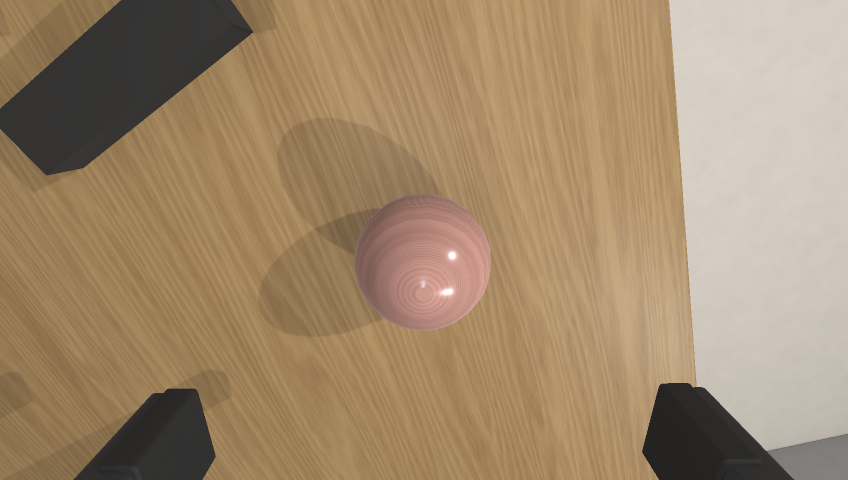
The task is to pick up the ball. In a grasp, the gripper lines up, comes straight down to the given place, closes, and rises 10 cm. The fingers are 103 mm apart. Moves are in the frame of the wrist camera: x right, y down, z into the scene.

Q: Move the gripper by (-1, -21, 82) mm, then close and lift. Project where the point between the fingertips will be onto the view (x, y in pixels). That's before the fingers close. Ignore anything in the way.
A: (423, 286)

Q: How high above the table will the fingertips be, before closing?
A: 57 mm

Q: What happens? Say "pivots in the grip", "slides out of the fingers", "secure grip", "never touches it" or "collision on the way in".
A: slides out of the fingers
